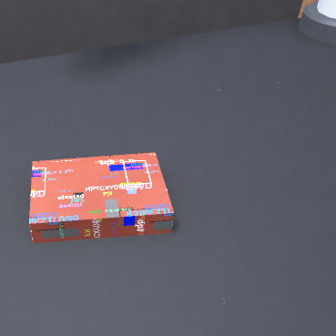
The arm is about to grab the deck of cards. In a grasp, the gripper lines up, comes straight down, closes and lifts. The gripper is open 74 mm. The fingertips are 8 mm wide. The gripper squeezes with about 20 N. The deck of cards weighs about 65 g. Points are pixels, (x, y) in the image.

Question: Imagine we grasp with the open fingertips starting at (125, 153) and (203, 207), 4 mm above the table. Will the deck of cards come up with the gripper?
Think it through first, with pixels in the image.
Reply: Way in: clear.
The fingers overlap it by 12 mm from their tips.
They meet a corner or a slope.
That's too steep for friction to hold.
Answer: No
